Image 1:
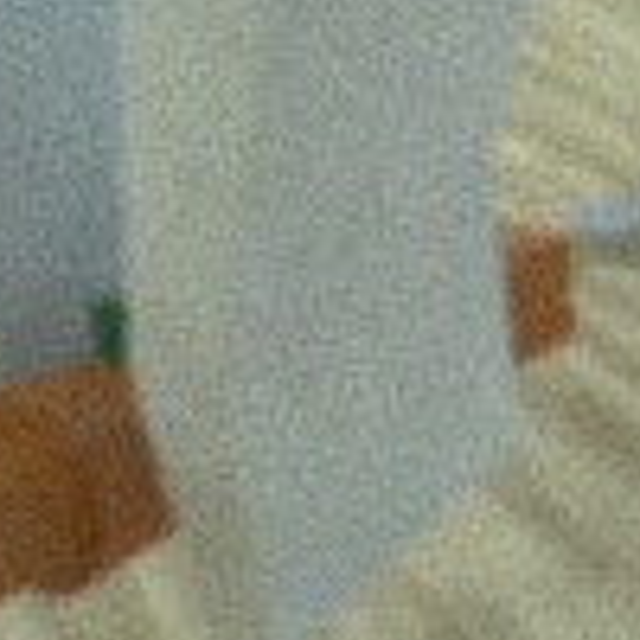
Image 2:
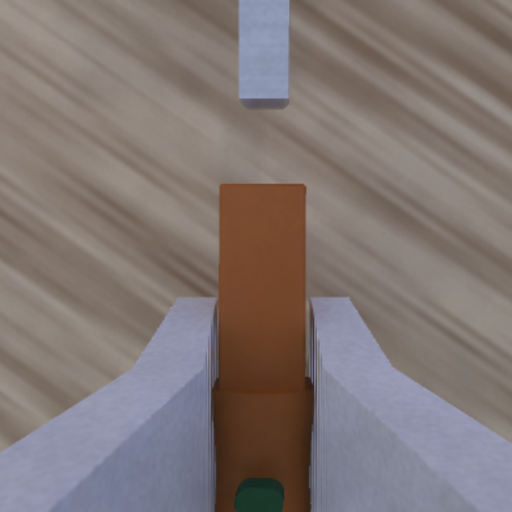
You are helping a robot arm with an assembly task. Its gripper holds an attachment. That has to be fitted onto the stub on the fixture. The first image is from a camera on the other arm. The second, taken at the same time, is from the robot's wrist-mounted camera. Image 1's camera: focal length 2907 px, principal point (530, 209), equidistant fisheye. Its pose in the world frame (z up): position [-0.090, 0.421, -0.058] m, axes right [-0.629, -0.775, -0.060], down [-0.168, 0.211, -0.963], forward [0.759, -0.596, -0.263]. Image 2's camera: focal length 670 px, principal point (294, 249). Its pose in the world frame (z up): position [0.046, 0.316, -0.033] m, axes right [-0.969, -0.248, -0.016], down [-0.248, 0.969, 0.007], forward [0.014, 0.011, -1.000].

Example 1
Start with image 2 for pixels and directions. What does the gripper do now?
It's lined up and straight, so guide it straight on.
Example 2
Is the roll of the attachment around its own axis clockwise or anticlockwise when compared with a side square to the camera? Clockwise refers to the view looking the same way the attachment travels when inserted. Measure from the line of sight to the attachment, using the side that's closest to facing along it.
anticlockwise
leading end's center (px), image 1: (514, 277)
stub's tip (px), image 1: (596, 243)
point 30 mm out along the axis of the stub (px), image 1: (303, 372)
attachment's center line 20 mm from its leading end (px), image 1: (312, 365)
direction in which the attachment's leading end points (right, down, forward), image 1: [0.60, -0.25, 0.76]
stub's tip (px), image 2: (264, 108)
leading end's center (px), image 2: (264, 186)
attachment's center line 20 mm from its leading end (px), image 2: (263, 356)
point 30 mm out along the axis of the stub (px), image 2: (263, 363)
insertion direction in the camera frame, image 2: [0.00, -1.00, -0.01]
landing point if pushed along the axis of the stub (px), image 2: (264, 108)
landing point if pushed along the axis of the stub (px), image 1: (596, 241)
